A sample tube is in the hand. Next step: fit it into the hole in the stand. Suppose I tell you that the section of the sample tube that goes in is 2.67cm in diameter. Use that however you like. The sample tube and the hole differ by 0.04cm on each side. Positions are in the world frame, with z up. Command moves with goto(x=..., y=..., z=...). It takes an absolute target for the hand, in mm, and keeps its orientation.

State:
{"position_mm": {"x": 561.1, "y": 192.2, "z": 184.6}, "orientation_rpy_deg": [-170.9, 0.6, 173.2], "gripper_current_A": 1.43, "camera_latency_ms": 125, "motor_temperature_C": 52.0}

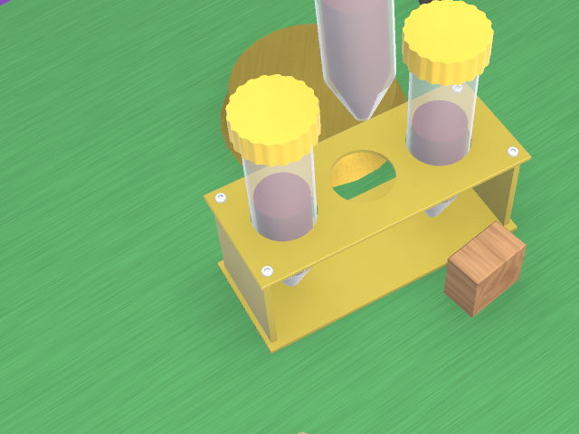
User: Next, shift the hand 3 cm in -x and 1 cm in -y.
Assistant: goto(x=531.1, y=182.2, z=184.6)
